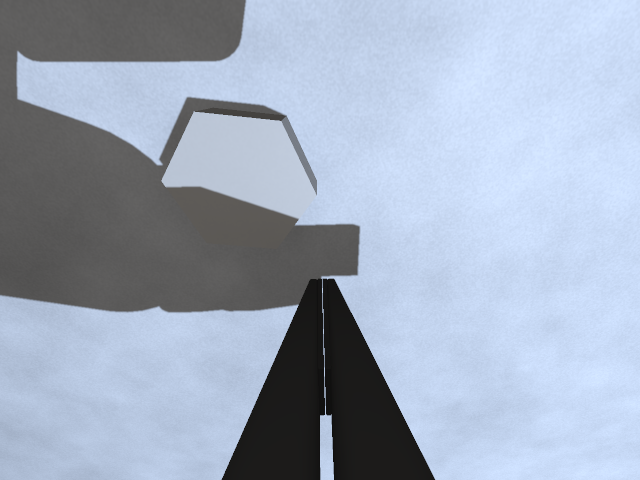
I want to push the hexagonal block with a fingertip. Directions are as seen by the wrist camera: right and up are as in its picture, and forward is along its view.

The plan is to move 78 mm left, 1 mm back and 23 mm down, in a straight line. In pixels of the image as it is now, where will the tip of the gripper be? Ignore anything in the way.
[77, 372]

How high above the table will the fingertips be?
20 mm

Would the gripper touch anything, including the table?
No

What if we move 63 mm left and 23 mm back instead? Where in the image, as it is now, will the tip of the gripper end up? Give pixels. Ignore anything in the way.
[65, 319]

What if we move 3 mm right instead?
[330, 299]
